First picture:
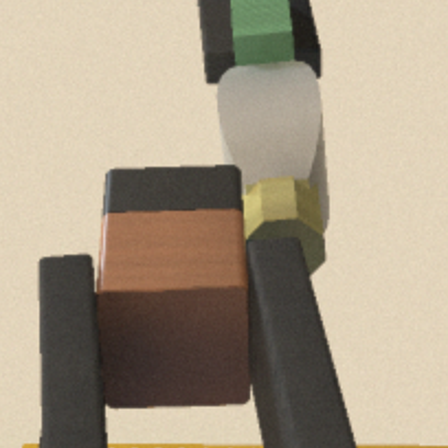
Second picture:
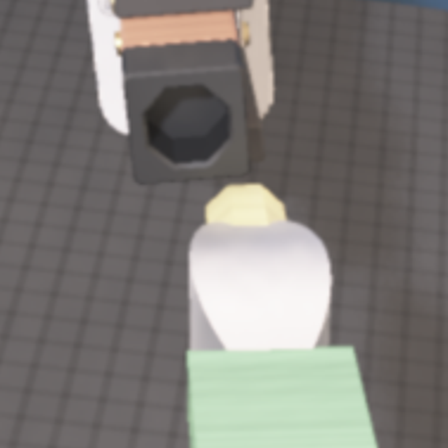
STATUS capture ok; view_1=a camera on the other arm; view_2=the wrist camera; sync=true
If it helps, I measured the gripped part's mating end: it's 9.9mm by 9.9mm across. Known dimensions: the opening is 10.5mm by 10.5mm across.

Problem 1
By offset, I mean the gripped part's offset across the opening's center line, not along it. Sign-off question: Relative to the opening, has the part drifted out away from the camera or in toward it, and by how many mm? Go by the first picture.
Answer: Out away from the camera, 6 mm

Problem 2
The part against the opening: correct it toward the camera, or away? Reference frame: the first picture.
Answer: toward the camera

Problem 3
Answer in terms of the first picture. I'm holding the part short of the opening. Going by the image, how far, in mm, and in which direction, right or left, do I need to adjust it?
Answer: 12 mm, left
